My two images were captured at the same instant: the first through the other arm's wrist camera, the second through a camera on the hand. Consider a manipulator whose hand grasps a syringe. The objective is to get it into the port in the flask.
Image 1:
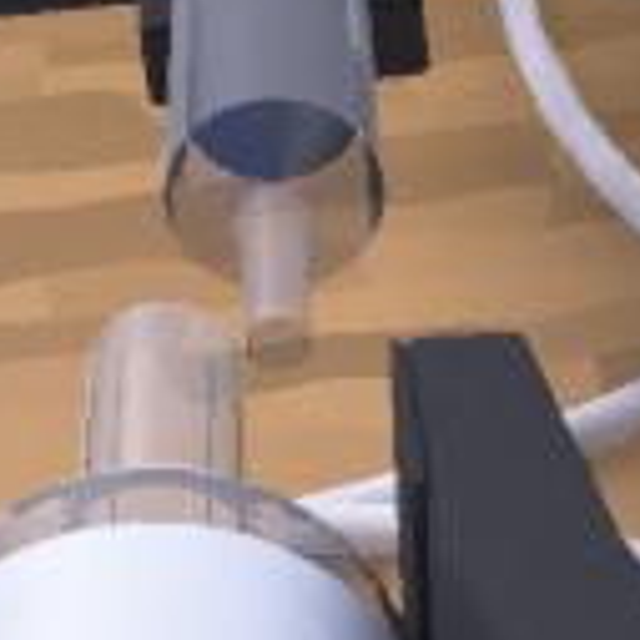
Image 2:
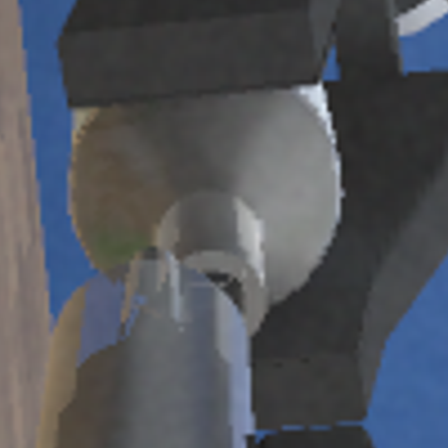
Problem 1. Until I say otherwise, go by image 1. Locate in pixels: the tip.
[278, 344]

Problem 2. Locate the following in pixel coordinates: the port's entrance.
[165, 367]

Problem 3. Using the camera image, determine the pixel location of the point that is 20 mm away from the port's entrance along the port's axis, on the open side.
[171, 186]

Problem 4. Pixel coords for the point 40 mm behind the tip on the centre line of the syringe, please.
[271, 39]

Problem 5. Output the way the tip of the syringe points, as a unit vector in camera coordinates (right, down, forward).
[0.04, 0.43, -0.90]

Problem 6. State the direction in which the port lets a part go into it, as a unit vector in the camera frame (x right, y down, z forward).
[0.04, 0.44, -0.89]

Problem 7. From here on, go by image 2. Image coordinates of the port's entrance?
[212, 301]

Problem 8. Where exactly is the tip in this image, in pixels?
[153, 269]

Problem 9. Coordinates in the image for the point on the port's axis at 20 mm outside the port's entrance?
[219, 397]

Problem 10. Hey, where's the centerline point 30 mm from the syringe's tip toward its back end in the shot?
[146, 422]

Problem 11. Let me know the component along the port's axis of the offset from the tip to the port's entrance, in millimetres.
7.6 mm

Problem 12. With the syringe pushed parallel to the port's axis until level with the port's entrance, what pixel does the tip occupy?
[153, 236]

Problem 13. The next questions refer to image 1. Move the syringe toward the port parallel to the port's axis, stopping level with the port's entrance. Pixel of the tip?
[280, 418]

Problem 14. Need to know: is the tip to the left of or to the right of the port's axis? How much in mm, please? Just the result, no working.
Right, 6.5 mm

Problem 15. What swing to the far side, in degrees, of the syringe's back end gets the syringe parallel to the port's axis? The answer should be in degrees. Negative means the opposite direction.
-1

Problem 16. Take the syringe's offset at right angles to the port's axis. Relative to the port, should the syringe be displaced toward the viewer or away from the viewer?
Toward the viewer

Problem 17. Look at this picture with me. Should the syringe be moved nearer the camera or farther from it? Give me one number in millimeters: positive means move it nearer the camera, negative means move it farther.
+3.6 mm
